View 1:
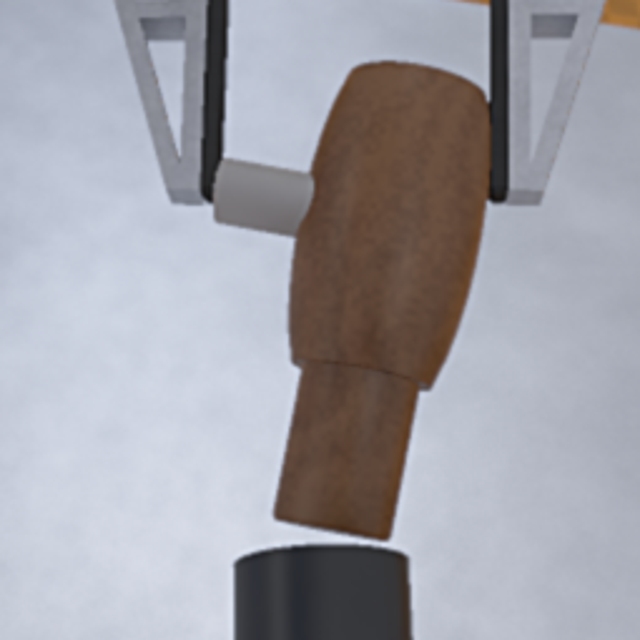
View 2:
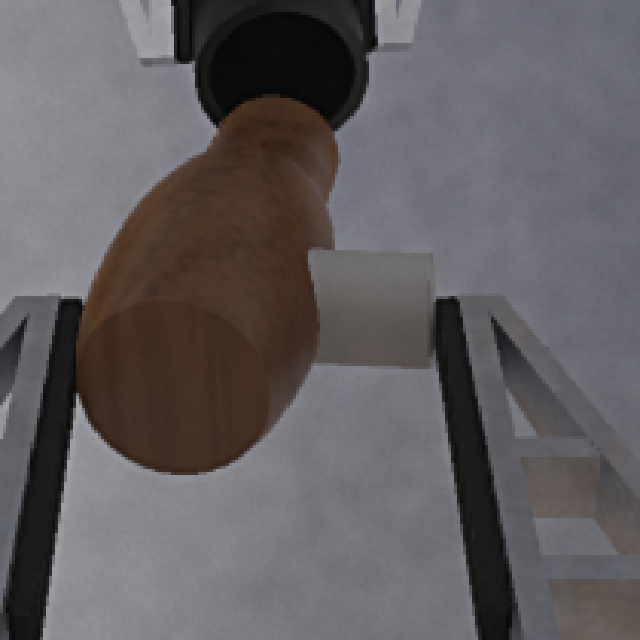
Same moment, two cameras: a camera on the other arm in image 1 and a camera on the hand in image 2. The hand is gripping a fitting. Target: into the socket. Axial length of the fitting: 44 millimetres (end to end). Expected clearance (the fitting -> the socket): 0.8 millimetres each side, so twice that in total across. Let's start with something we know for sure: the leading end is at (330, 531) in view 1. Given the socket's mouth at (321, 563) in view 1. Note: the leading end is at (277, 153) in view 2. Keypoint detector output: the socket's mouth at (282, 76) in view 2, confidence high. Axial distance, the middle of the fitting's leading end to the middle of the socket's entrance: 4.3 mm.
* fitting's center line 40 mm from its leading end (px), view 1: (409, 129)

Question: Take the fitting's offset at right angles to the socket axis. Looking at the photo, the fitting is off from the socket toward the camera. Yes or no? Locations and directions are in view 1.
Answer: No

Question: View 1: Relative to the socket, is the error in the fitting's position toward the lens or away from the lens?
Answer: Away from the lens
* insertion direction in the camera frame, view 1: [0.03, 0.96, -0.28]

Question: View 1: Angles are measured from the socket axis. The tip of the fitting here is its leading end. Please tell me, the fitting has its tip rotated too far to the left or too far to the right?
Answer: Too far to the left.
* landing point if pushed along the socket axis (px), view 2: (274, 128)
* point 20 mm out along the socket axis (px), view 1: (315, 357)
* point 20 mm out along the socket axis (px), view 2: (299, 199)

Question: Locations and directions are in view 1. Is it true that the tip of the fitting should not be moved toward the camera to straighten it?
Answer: No
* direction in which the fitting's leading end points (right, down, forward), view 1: [-0.19, 0.98, -0.07]
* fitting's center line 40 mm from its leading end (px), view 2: (185, 360)
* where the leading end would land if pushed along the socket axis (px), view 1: (332, 575)

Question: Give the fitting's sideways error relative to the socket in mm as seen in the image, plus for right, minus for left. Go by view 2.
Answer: -1 mm

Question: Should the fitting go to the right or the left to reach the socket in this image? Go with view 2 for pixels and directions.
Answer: The right
